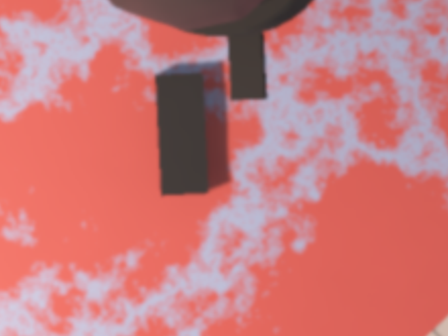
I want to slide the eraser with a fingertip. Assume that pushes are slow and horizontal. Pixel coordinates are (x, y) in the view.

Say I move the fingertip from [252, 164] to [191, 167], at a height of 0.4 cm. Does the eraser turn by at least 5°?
Yes
